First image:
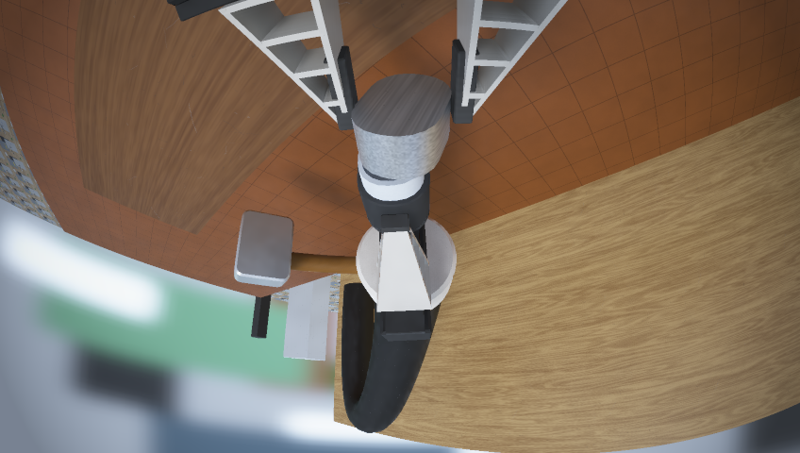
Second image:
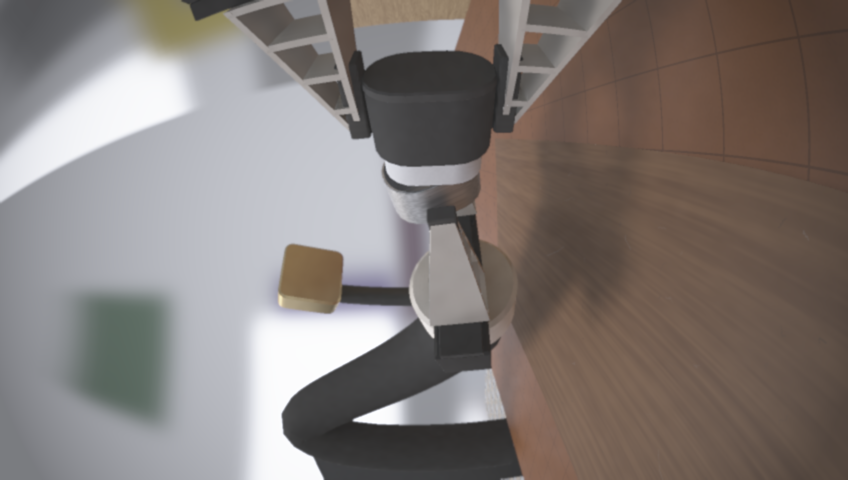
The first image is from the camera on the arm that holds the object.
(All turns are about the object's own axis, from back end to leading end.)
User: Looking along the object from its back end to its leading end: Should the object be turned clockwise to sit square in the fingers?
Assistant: no
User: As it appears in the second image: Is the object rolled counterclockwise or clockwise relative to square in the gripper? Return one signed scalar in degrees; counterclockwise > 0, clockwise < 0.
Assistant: 22
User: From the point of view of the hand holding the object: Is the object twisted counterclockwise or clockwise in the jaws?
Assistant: clockwise
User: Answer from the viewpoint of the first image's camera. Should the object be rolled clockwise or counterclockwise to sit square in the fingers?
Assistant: counterclockwise
